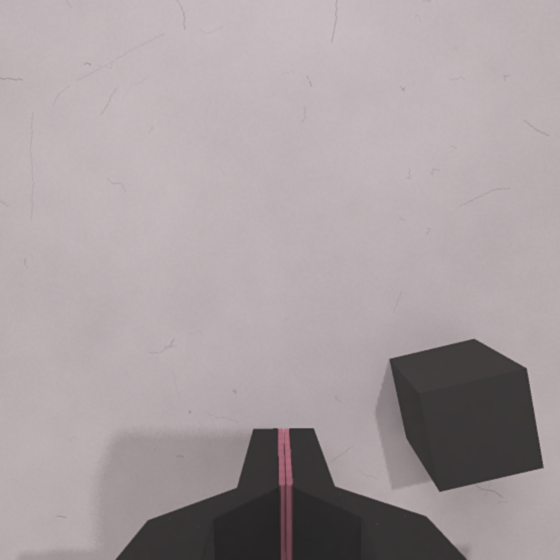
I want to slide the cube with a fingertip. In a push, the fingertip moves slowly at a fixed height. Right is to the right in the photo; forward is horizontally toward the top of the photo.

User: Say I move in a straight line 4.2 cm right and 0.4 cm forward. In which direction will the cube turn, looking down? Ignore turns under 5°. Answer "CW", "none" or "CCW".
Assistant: CCW
